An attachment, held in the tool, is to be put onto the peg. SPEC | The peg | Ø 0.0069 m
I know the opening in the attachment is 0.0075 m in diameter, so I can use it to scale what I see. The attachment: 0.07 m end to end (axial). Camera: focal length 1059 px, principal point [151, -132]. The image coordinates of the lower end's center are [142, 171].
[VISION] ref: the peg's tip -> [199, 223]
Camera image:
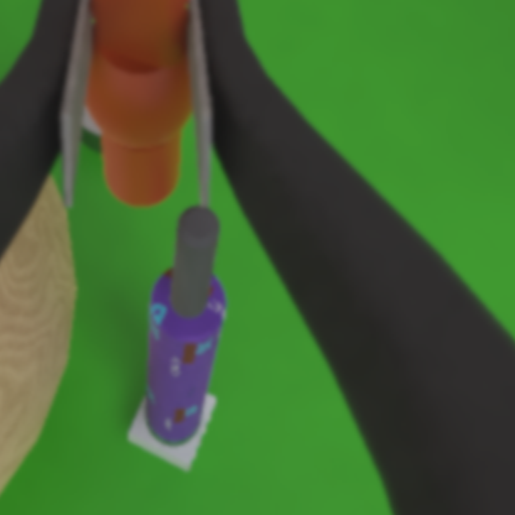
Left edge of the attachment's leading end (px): [104, 168]
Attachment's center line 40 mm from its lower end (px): [140, 46]
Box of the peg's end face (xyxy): [184, 209, 213, 238]
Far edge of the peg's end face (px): [199, 209]
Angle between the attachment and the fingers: 54°
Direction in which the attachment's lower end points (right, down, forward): [0.00, 0.63, 0.78]
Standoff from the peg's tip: 0.2 mm
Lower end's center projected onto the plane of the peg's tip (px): [142, 171]
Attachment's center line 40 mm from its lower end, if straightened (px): [144, 48]
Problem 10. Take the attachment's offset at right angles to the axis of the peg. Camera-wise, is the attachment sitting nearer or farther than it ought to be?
farther
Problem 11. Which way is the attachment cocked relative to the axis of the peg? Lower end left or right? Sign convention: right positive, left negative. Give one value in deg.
1
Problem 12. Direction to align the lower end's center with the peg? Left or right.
Right
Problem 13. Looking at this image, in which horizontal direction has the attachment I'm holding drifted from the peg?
To the left.
